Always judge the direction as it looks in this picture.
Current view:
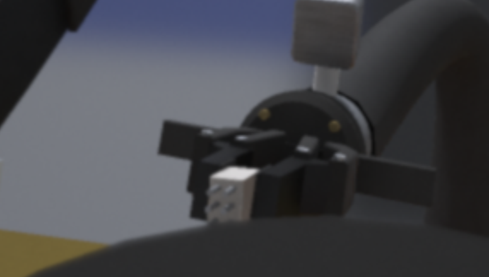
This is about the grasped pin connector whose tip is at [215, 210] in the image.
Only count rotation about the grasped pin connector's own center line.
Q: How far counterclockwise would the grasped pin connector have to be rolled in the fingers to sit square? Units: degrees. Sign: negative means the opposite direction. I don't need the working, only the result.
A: -5
